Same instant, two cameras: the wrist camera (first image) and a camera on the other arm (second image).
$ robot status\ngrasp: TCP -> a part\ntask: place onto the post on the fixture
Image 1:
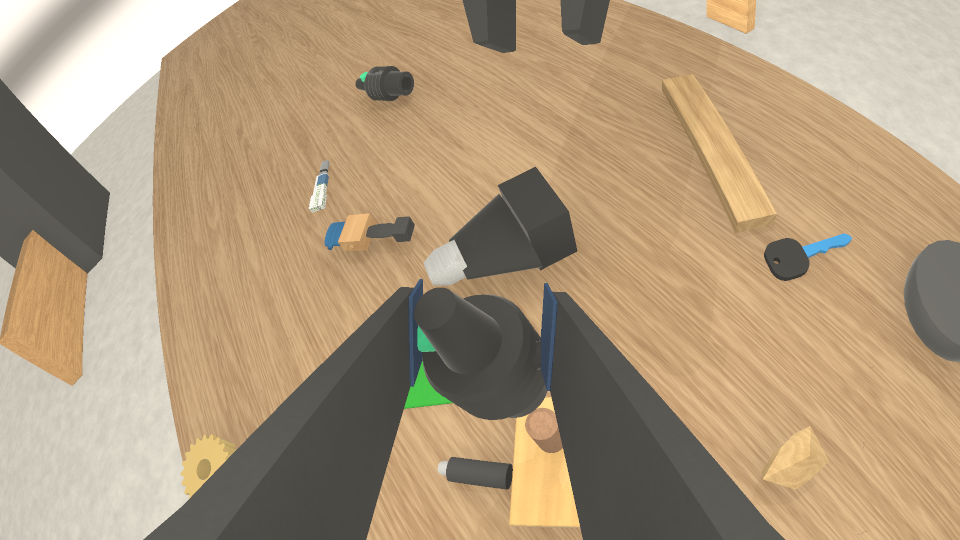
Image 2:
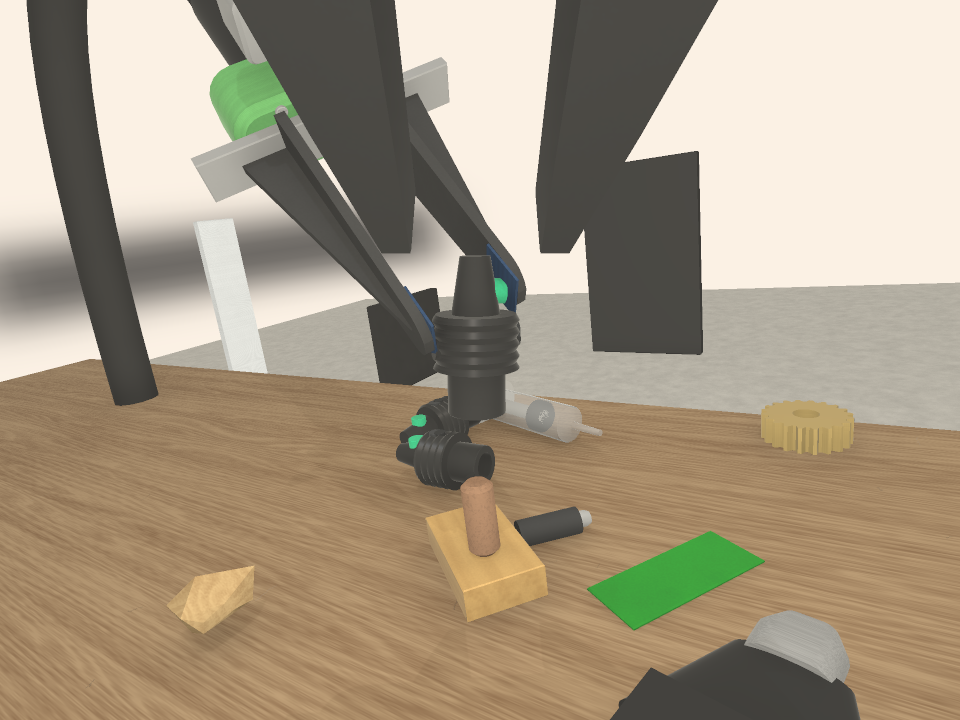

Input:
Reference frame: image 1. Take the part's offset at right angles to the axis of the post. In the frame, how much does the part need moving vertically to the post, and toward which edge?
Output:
4.5 mm, toward the bottom edge

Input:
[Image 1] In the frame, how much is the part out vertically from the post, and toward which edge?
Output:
4.5 mm, toward the top edge

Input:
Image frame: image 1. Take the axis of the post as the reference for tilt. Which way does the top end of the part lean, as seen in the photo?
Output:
Left

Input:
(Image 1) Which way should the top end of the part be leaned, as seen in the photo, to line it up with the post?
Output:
Right

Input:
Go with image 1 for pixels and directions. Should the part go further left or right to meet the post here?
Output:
right

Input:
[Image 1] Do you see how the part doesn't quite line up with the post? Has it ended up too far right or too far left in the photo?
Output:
It's ended up too far left.
